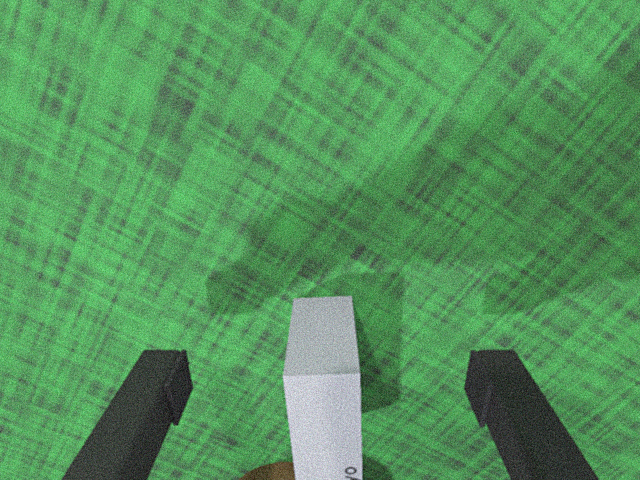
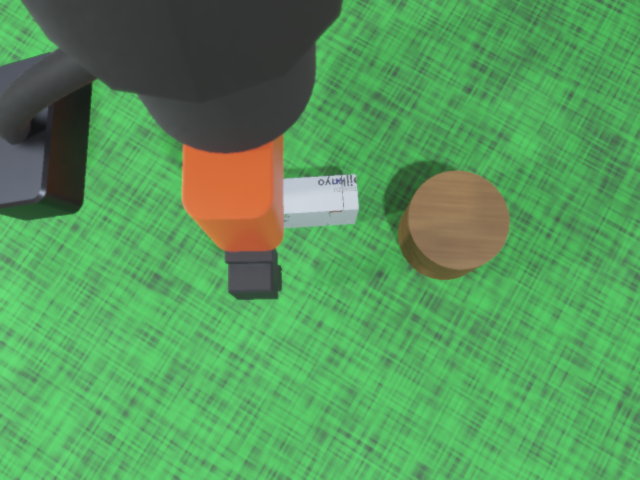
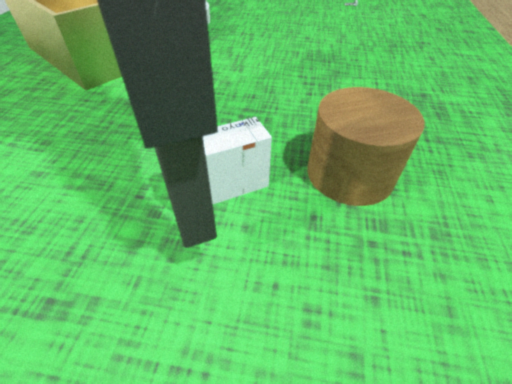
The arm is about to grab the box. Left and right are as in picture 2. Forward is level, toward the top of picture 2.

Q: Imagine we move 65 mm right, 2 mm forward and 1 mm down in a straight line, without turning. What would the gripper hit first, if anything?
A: Nothing
